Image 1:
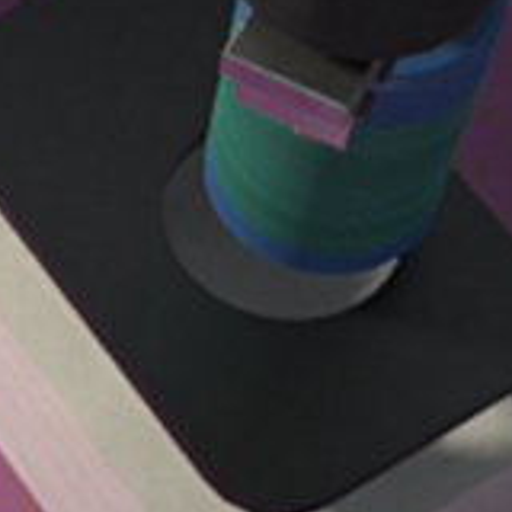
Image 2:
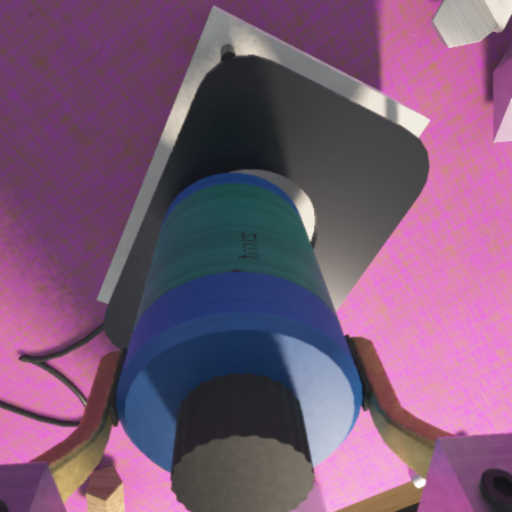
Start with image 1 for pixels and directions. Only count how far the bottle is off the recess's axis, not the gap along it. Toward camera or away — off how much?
4.8 mm away from the camera.
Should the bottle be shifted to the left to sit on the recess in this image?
Yes
